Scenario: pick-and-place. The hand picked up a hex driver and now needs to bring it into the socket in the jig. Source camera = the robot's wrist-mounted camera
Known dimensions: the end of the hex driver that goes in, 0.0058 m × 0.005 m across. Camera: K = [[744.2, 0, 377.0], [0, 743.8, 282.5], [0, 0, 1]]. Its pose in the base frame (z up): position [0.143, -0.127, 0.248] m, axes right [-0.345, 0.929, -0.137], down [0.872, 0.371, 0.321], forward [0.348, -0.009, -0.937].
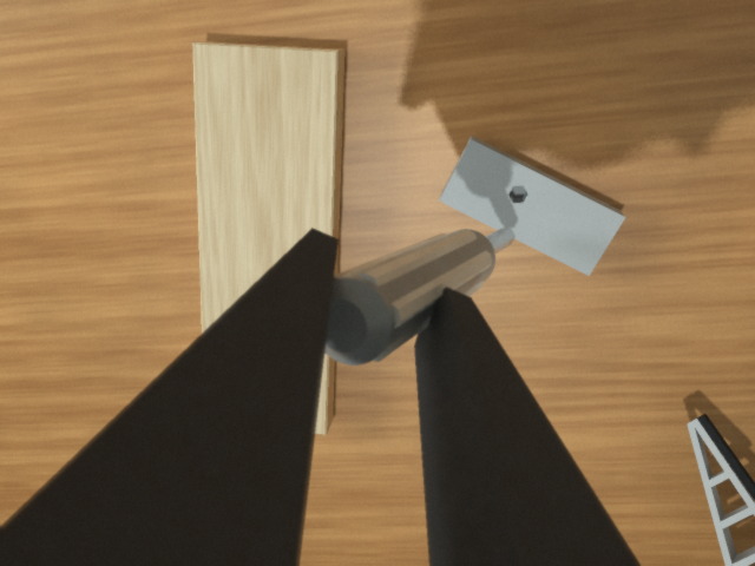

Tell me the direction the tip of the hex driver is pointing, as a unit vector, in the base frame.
[0.03, 0.28, -0.96]
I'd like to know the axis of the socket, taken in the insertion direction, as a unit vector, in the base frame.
[0.00, 0.00, -1.00]
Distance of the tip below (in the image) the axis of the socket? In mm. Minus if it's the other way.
10.9
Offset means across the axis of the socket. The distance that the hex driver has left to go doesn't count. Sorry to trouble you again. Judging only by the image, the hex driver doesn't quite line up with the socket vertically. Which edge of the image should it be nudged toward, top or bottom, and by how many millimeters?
Top, 10.9 mm
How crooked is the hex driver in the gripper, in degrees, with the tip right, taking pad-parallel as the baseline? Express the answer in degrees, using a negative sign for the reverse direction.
25
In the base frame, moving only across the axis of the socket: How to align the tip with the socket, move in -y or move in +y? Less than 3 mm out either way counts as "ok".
ok
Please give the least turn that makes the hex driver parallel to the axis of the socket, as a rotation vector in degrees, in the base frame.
[-16, 2, 0]
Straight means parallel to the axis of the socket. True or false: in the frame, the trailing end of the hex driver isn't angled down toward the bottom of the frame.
True
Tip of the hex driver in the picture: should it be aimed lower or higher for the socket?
higher
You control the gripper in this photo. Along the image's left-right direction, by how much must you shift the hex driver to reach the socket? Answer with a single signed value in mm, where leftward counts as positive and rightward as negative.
-3.4 mm
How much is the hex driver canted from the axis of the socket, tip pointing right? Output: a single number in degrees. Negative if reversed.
15
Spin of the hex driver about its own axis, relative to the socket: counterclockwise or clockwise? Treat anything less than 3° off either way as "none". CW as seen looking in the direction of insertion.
none
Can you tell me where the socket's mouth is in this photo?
(518, 194)
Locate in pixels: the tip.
(506, 236)
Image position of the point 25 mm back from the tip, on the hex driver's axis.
(487, 246)
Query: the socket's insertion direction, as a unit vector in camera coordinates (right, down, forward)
[0.14, -0.32, 0.94]
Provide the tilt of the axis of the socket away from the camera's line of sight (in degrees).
12
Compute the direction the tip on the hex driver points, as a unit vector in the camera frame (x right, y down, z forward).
[0.38, -0.18, 0.91]
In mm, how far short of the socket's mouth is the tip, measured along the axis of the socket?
Can't tell exactly when looking along the axis: about 0 to 18 mm. A side view would help.
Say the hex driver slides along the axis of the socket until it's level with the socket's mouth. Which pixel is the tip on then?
(505, 227)
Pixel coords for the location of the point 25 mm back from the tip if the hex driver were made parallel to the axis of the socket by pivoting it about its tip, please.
(509, 259)
